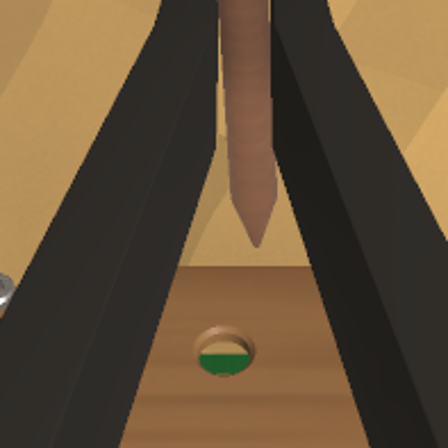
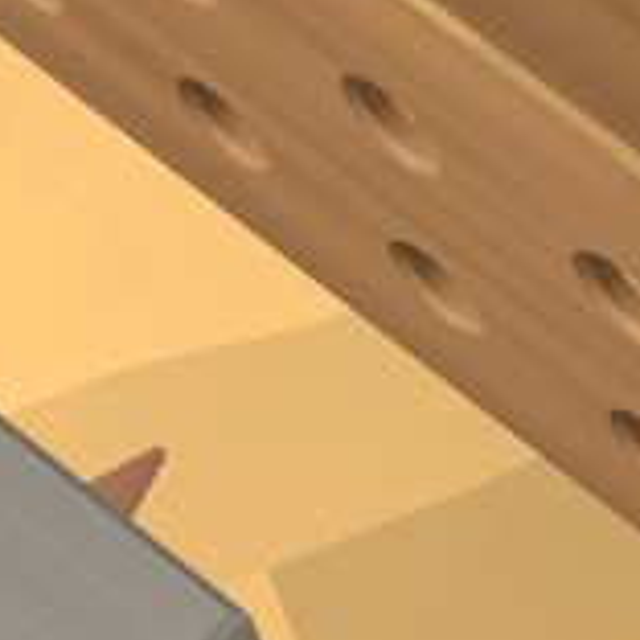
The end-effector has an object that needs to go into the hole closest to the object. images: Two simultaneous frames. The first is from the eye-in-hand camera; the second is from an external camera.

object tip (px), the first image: [256, 245]
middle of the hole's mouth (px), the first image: [224, 350]
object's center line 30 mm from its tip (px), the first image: [246, 61]
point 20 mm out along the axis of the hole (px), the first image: [223, 240]
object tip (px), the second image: [162, 450]
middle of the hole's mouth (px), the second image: [436, 287]
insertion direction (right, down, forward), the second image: [0.63, -0.68, 0.36]
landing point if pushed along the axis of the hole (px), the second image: [386, 241]
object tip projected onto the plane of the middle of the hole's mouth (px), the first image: [256, 359]
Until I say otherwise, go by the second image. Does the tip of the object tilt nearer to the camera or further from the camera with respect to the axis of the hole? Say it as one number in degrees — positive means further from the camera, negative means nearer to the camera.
2
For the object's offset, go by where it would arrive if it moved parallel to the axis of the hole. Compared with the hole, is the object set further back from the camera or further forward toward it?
Further back
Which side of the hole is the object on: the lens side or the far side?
the far side
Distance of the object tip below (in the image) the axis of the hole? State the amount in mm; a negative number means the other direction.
-4
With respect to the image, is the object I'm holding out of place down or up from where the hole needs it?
up
